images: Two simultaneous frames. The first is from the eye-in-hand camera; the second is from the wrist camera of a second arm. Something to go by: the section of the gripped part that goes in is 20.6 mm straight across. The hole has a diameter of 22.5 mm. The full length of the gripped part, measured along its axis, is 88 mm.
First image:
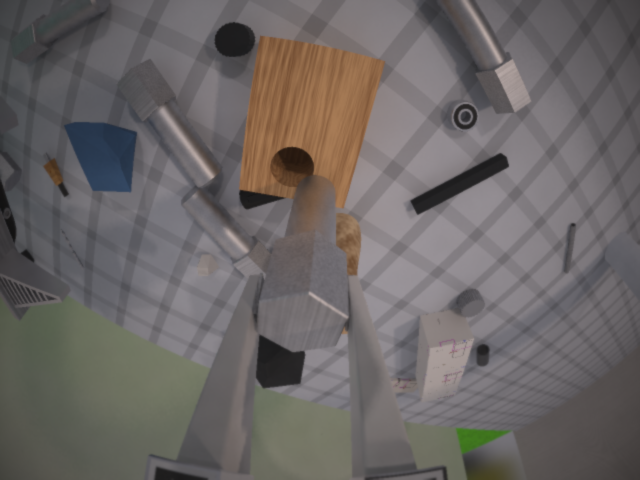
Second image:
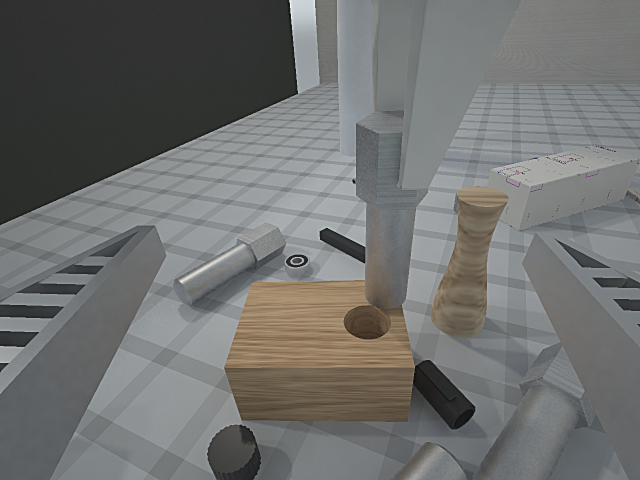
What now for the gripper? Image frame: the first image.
Swing the gripped part's tail end 2° right, pivoting on its tip. Move the gripped part 14 mm left and 11 mm to the near side. Then guide it straight in.

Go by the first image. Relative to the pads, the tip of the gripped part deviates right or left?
Right

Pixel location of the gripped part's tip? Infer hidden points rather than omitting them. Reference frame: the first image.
(315, 191)

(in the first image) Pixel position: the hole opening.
(292, 167)

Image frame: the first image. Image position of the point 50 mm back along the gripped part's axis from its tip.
(308, 249)

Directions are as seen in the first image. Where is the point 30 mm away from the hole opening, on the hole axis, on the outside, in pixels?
(286, 193)

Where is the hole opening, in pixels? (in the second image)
(367, 321)

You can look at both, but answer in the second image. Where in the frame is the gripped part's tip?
(385, 296)

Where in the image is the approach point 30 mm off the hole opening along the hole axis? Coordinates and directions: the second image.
(367, 271)

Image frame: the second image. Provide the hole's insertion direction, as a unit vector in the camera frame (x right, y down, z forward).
[0.06, 0.83, 0.56]

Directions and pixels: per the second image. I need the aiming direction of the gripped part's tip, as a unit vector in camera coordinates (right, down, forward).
[0.06, 0.81, 0.59]

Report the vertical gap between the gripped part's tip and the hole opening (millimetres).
3 mm

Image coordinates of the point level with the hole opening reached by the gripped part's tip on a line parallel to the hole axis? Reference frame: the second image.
(384, 300)

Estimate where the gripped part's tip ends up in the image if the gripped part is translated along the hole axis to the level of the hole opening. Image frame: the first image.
(316, 189)
